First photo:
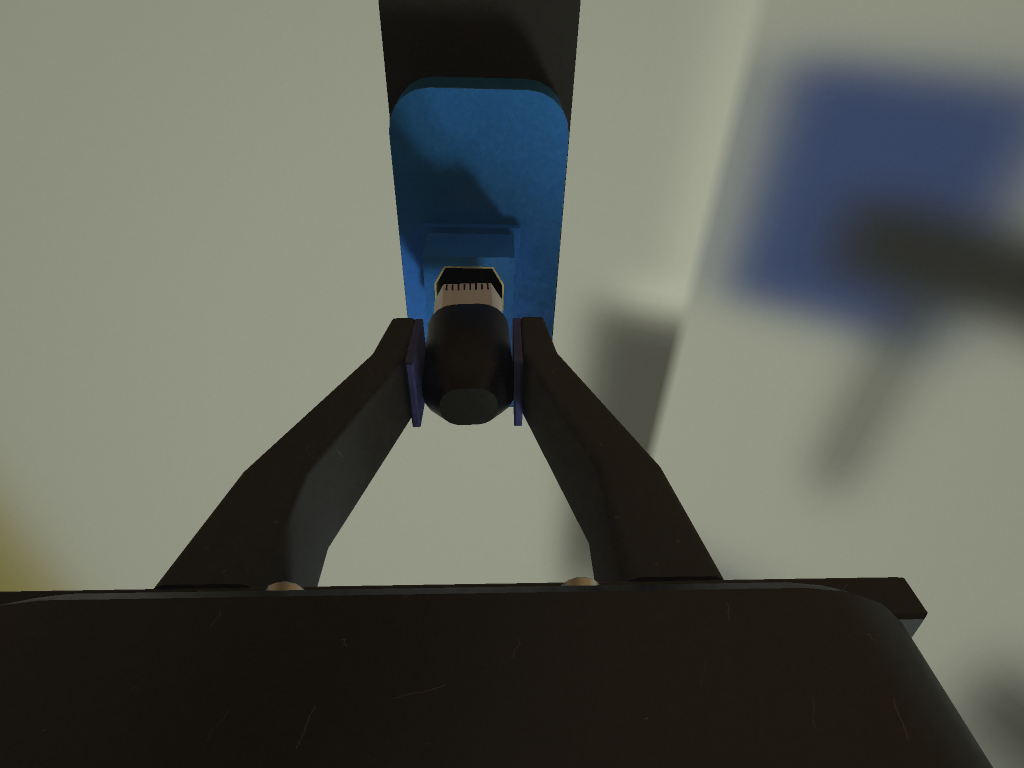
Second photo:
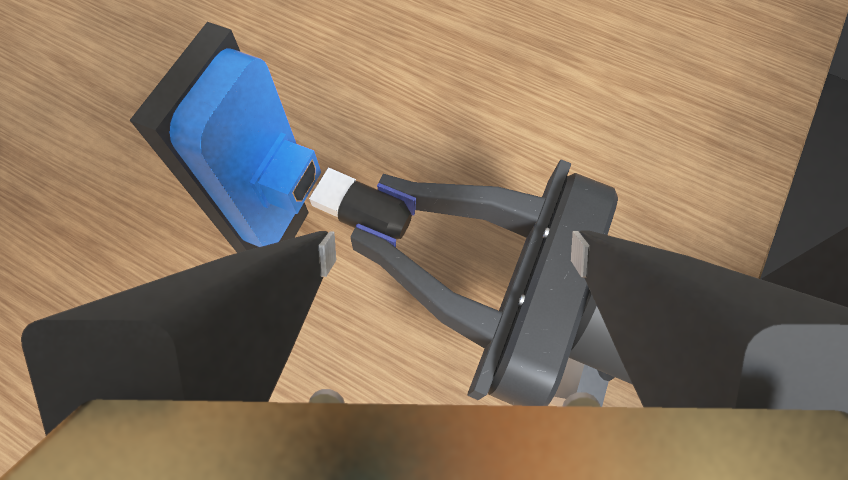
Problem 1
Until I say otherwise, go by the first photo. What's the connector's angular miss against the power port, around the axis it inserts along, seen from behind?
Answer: 2 degrees counterclockwise

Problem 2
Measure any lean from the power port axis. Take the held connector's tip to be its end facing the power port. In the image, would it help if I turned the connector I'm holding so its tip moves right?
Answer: Yes

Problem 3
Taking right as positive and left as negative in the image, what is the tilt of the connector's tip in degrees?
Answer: -3°
